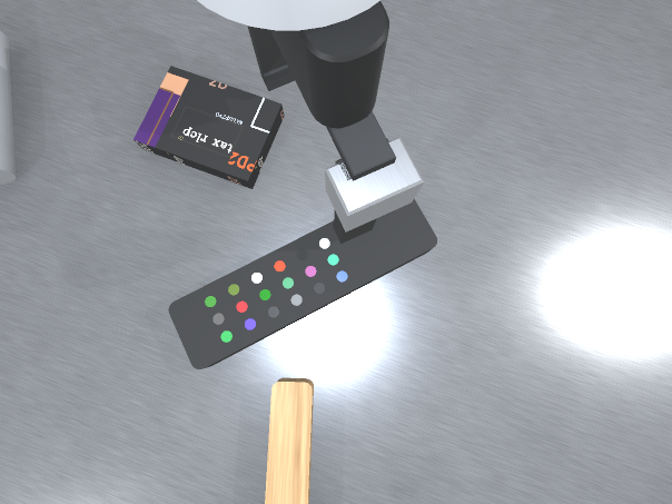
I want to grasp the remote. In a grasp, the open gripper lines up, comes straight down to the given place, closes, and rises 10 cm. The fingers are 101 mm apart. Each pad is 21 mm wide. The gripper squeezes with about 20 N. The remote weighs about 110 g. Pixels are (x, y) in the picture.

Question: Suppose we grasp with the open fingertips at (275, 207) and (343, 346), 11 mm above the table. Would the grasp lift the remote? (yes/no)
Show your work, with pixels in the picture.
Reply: Way in: clear.
The fingers overlap it by 8 mm from their tips.
Width at the pads: 45 mm
Once gripped, the pads press on it head-on.
Weight: about 110 g
Center of mass: (306, 276), 3 mm horizontally from the middle of where it's gripped
The pads can hold that.
Answer: yes
